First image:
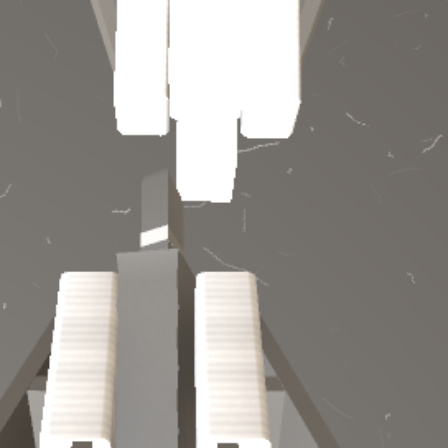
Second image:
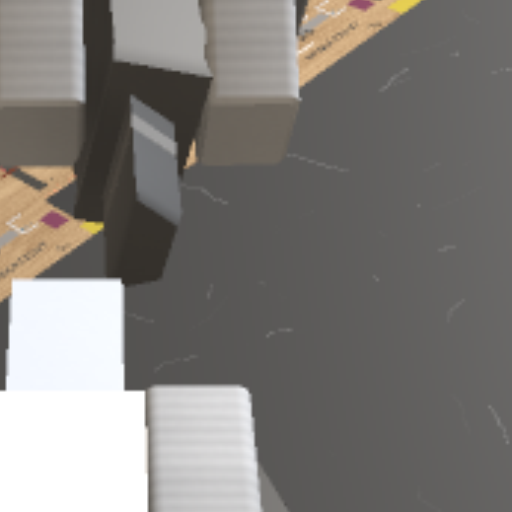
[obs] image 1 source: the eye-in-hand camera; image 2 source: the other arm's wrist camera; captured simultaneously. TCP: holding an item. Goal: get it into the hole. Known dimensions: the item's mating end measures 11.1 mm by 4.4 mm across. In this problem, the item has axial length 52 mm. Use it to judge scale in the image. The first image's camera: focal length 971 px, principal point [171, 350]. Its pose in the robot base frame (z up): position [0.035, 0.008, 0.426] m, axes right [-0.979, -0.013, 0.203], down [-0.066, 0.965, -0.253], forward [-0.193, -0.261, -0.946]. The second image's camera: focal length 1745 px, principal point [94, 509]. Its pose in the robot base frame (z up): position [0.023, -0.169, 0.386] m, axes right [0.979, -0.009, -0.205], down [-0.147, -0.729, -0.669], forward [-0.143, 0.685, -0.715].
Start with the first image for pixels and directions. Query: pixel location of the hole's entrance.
[205, 182]
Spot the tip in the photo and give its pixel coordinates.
[161, 183]
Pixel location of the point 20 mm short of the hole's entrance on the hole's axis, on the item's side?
[203, 304]
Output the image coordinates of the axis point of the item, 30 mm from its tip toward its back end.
[160, 379]
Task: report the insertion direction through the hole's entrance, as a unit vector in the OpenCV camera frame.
[0.02, -0.98, 0.22]
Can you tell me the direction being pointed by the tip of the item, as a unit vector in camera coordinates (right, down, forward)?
[0.00, -0.96, 0.26]
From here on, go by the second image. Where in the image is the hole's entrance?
[68, 356]
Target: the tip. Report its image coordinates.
[146, 249]
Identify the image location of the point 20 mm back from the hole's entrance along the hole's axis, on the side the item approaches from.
[70, 221]
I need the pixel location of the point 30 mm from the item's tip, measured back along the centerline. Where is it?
[133, 51]
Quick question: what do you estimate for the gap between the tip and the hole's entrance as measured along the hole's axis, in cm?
0.4 cm
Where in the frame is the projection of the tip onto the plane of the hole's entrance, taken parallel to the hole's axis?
[147, 277]
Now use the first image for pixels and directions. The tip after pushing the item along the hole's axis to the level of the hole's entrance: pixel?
[162, 159]
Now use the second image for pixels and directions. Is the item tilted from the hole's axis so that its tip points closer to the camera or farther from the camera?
Farther
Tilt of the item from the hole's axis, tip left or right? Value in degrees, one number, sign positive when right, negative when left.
1
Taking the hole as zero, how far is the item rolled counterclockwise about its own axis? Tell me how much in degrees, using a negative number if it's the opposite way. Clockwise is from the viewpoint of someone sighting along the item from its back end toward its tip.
12
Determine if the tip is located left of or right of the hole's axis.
Right
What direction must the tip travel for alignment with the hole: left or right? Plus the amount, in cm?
Left, 0.7 cm
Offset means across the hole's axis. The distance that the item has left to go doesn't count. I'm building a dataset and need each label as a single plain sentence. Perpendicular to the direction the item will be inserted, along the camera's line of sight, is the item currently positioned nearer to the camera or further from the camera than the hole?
It is positioned nearer to the camera.
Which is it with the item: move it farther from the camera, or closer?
Move it farther from the camera, 8 mm.
